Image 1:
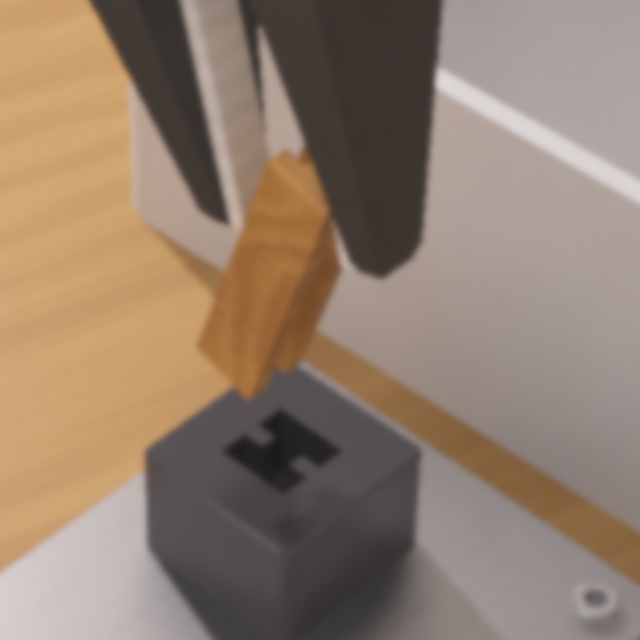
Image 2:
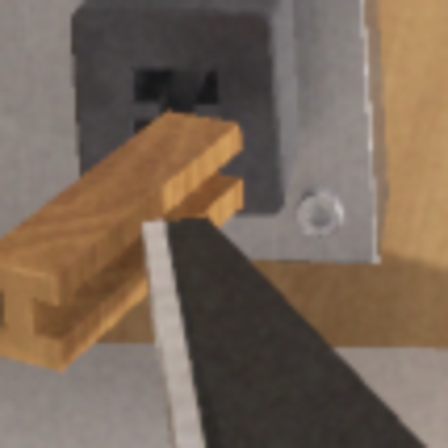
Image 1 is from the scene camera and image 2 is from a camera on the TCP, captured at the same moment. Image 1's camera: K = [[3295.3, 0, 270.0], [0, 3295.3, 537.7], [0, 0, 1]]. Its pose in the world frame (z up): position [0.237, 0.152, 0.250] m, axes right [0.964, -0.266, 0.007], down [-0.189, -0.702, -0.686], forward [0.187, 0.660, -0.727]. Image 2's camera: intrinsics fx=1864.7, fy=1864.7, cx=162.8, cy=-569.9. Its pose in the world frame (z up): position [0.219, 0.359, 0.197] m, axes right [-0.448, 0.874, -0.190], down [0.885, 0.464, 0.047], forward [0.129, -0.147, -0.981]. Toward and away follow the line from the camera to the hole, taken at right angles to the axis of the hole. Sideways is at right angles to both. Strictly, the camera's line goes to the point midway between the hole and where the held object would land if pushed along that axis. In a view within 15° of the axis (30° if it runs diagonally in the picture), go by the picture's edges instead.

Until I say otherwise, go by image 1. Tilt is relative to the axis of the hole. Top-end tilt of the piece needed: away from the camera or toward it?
The top end needs tilting 13° away from the camera.
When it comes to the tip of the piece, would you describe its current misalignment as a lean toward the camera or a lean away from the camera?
Away
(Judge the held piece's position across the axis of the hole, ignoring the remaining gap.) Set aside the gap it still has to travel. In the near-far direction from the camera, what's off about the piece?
It's too far from the camera.
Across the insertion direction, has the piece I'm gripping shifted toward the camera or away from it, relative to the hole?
It has shifted away from the camera.
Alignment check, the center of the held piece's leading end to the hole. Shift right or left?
right
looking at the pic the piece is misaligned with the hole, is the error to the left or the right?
to the left
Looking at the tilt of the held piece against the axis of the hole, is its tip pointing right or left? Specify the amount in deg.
left, 13°
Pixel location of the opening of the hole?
(282, 449)
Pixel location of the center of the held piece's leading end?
(248, 355)
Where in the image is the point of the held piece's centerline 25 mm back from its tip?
(311, 202)
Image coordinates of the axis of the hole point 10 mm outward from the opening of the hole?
(283, 373)
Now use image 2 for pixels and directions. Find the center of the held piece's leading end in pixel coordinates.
(206, 156)
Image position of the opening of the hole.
(175, 113)
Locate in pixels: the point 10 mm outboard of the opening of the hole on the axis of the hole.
(154, 158)
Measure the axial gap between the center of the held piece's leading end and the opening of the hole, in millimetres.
9 mm
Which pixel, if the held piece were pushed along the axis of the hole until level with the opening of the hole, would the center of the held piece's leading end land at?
(223, 113)
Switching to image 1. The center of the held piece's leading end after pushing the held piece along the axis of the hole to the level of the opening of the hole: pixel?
(248, 426)
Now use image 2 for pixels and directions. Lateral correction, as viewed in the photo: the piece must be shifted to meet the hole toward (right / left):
Left
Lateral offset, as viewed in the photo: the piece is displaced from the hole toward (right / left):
Right
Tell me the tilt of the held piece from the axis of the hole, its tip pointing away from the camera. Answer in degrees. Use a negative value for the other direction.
-8
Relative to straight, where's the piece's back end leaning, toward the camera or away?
It's leaning away from the camera.
